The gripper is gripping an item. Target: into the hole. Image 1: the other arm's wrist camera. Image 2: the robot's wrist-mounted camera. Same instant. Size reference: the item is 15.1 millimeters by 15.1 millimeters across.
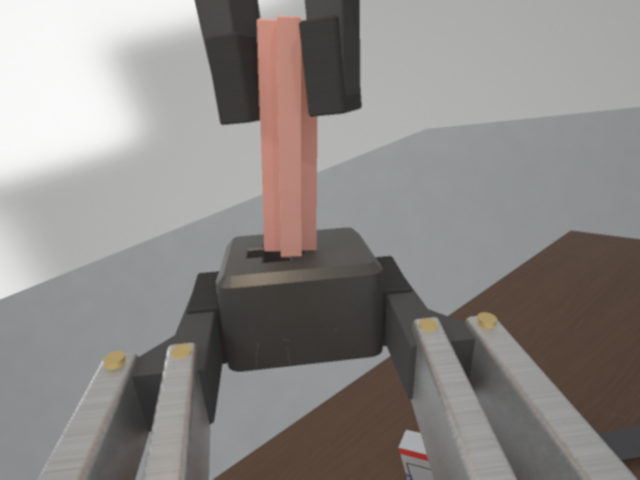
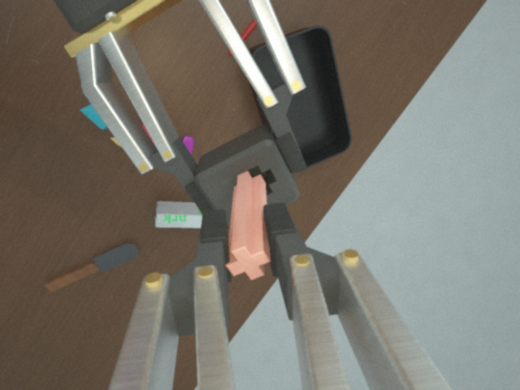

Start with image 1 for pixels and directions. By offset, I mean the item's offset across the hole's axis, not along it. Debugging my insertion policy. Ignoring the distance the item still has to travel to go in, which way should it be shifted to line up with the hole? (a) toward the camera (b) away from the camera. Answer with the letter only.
b
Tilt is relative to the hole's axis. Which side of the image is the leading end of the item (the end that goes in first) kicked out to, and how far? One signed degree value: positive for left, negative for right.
4°
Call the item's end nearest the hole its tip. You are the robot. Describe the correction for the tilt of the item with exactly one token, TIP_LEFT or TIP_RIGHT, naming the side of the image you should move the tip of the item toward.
TIP_RIGHT
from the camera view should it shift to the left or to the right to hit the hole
to the left
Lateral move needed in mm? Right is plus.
-4.1 mm
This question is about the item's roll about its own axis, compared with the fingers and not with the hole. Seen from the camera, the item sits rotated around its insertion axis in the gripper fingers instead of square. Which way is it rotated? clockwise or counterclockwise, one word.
counterclockwise
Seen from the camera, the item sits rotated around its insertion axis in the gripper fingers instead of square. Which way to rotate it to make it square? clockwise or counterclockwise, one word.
clockwise
